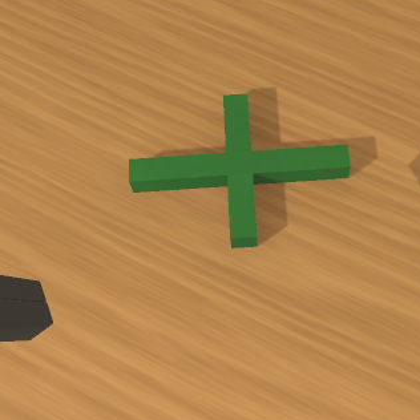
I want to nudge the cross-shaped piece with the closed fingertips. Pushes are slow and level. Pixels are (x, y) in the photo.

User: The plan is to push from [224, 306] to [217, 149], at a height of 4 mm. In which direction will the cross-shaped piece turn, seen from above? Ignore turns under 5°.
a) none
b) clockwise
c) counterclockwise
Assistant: b

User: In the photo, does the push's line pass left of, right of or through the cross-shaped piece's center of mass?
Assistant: Left of it

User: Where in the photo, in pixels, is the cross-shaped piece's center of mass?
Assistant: [239, 168]

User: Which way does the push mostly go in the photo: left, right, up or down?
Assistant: up
